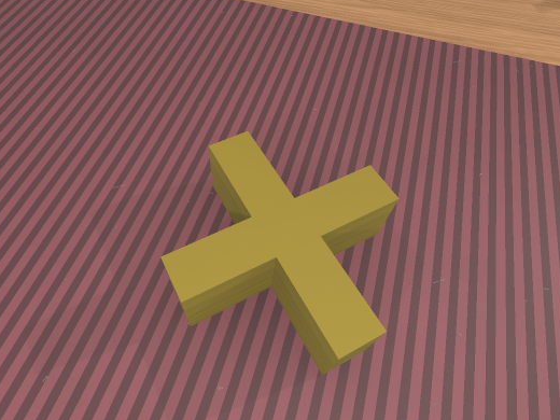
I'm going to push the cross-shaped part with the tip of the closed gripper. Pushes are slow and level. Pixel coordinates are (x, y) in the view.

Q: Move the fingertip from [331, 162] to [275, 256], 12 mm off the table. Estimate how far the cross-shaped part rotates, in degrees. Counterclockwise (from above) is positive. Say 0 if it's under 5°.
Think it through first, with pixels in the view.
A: In the view, it goes mostly down.
The center of mass is at [282, 244].
The push's line passes through the center of mass.
Pushing down, through the center of mass, slides it with almost no turn.
Answer: 0
